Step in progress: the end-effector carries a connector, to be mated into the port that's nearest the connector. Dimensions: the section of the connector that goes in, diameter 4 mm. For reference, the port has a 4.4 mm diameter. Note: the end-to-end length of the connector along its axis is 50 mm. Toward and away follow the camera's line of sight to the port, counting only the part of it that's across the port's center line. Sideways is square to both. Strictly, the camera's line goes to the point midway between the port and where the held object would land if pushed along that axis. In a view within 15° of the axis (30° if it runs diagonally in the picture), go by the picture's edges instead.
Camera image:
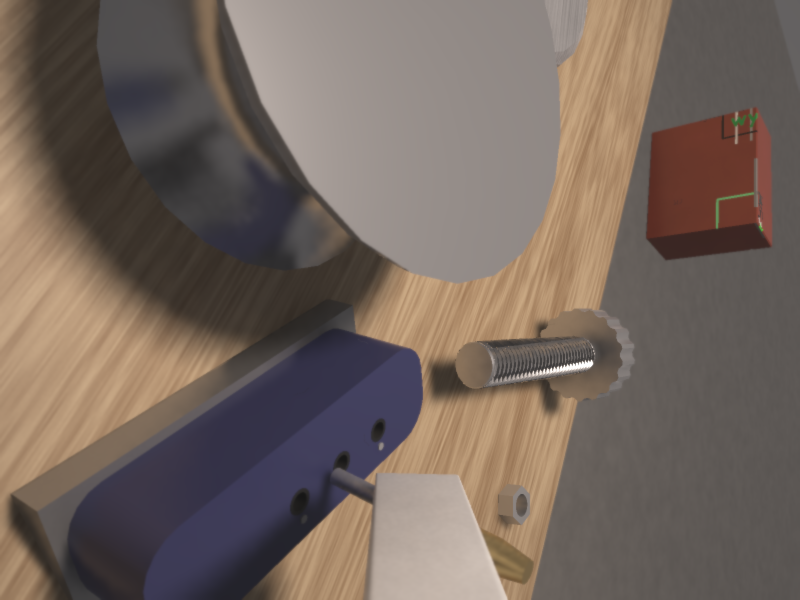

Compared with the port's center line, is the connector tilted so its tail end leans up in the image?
No

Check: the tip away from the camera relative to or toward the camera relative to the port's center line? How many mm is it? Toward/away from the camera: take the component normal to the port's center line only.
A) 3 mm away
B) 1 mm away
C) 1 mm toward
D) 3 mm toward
D

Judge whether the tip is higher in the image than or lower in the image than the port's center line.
Lower

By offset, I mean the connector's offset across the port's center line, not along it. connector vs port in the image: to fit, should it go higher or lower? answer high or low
high

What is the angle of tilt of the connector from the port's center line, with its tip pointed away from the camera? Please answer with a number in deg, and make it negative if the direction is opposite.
1.9

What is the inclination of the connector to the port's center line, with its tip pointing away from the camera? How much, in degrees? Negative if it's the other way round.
1.9

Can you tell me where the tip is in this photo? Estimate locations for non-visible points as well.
(333, 475)

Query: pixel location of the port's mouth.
(341, 463)

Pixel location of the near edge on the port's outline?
(337, 461)

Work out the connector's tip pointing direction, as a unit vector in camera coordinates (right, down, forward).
[-0.79, -0.22, 0.58]

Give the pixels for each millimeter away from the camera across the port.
2.3

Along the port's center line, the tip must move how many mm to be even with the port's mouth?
2 mm

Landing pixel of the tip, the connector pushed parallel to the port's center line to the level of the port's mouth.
(329, 473)
